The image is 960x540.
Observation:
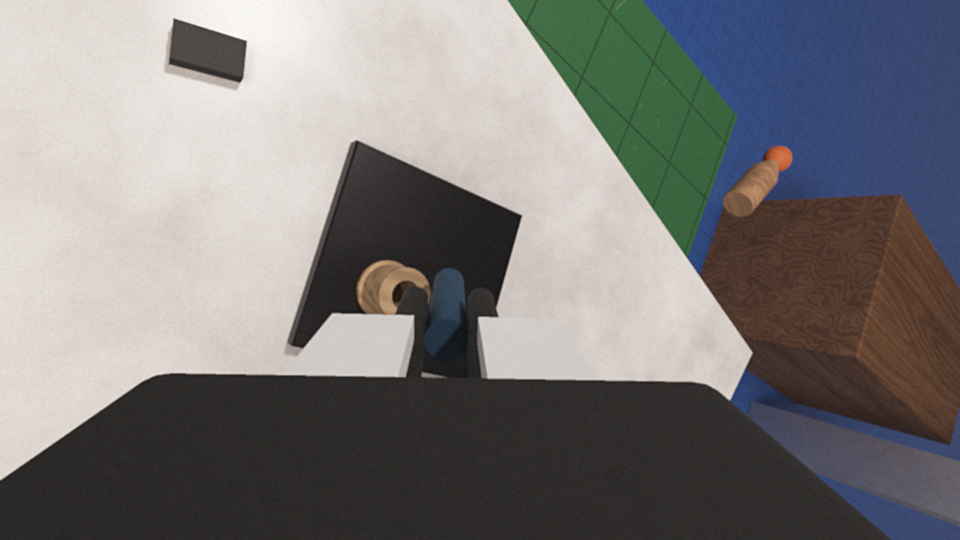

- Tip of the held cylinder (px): [449, 282]
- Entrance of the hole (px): [405, 295]
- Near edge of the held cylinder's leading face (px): [435, 277]
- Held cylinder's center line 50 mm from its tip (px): [447, 317]
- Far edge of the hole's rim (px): [419, 298]
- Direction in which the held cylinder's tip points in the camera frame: [-0.05, -0.21, 0.98]
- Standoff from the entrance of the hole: 14 mm
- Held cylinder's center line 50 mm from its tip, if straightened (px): [519, 295]
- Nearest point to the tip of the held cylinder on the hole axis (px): [420, 299]
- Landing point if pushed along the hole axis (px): [433, 279]
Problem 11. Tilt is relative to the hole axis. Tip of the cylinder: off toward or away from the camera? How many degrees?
Away, 27.5°
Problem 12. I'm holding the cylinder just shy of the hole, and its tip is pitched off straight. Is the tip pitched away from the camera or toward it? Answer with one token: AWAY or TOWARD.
AWAY
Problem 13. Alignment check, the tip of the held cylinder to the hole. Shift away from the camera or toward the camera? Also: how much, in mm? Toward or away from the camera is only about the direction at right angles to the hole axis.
Toward, 12 mm
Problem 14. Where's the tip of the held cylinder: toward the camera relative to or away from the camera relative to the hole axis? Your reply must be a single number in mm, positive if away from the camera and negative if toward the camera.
12
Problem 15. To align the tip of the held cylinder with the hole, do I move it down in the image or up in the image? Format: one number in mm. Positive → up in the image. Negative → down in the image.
-10
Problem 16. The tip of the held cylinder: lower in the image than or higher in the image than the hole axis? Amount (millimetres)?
Higher, 10 mm
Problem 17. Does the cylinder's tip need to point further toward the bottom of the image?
Yes
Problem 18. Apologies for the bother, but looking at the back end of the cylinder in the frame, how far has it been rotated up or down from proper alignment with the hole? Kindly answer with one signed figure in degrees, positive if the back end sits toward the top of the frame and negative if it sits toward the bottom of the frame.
-14.4°
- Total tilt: 30.8°
